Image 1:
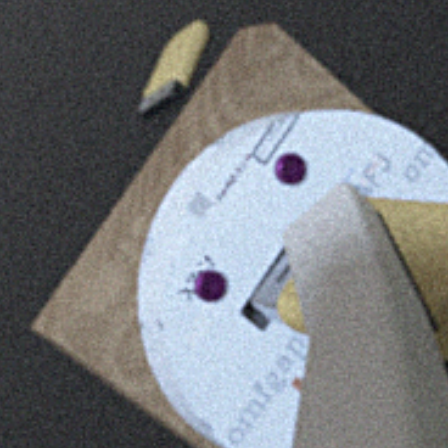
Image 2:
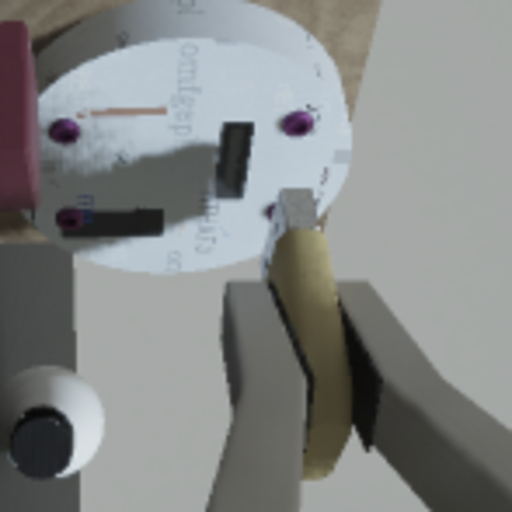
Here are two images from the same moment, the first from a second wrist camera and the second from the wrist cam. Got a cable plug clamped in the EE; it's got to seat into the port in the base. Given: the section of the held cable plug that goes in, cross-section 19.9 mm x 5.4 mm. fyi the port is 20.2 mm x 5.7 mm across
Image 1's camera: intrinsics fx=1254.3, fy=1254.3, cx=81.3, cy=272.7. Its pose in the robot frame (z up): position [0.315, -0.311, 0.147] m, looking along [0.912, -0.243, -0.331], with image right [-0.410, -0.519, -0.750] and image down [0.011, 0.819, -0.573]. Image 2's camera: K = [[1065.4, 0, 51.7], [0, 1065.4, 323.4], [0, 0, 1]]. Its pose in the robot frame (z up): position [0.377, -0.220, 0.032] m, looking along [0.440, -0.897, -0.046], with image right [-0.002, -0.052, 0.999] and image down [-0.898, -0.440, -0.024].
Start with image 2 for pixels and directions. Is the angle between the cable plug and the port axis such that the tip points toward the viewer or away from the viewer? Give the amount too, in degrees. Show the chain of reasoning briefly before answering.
Tip at x=285, y=227
30 mm back along its center line: x=308, y=382
If it were straight, that would be at x=308, y=382
The difference has a component of 0.0 px toward the viewer
At about 3.32 px/mm, that's 0.0 / 3.32 = 0.0 mm
Its tail end leans asin(0.0 / 30) = 0° that way
So: 0°
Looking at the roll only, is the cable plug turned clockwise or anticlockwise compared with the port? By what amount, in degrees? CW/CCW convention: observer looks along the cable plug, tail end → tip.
Clockwise, 3°
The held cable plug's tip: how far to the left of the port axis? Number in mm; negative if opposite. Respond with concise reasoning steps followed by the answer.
Tip at x=285, y=227, port at x=233, y=162
Gap along the axis ≈ 15.5 mm
Pushed straight in, it lands at x=274, y=158
Its miss has a component of 42.0 px to the right
Scale that way ≈ 5.84 px/mm
Offset = 42.0 / 5.84 = 7.2 mm
So: -7.2
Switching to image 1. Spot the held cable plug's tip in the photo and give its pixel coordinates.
x=300, y=258
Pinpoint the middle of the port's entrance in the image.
x=285, y=271
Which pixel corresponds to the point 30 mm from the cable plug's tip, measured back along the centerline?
x=420, y=280
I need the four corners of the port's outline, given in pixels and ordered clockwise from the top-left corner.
x=308, y=210, x=332, y=231, x=263, y=333, x=238, y=313
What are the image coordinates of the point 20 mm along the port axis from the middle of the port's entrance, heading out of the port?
x=353, y=285
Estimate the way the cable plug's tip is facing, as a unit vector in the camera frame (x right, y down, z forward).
[-0.34, -0.10, 0.94]
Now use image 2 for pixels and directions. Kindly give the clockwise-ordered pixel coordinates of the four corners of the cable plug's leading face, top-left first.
x=279, y=187, x=313, y=187, x=290, y=263, x=259, y=263
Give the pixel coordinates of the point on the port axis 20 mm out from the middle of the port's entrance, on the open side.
x=243, y=253
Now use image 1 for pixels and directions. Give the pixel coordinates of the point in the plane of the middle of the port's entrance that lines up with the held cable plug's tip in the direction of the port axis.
x=251, y=250
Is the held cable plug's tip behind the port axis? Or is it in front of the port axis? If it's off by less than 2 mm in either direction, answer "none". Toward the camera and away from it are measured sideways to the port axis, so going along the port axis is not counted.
In front
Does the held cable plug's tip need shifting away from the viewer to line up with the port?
Yes
